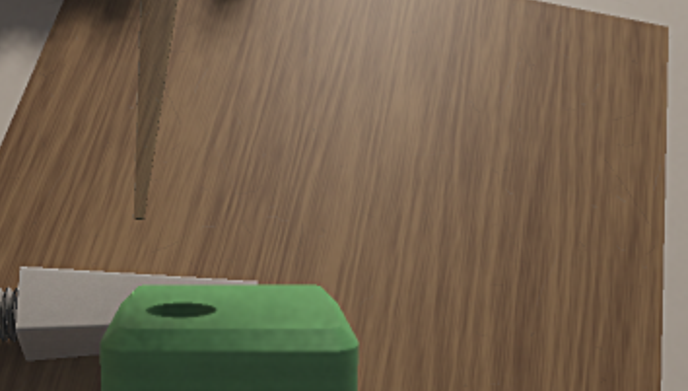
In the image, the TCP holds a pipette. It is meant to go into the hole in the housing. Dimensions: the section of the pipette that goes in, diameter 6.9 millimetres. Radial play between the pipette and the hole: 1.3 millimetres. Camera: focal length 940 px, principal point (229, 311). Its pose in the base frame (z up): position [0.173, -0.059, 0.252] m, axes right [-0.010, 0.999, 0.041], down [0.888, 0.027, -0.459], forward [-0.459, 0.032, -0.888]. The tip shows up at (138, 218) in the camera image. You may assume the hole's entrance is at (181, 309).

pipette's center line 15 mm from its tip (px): (150, 97)

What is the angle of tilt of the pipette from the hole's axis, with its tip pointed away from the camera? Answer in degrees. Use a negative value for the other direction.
3

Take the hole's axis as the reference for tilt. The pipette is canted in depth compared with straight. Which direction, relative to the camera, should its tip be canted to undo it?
Toward the camera
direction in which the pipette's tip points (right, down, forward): [-0.12, 0.96, 0.26]
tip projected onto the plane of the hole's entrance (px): (140, 315)
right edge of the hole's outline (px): (216, 309)

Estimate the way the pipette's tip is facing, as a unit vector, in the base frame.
[0.73, -0.08, -0.68]
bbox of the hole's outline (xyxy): [145, 302, 216, 317]

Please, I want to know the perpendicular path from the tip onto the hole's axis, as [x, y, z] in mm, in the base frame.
[-2.1, 5.1, -2.2]
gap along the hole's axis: 12.4 mm

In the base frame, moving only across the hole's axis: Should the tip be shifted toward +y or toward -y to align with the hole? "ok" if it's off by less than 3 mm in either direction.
+y

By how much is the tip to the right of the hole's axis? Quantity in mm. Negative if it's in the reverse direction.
-5.3

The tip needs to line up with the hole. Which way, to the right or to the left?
right

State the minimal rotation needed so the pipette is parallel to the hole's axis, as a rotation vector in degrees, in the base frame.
[4, -3, 5]
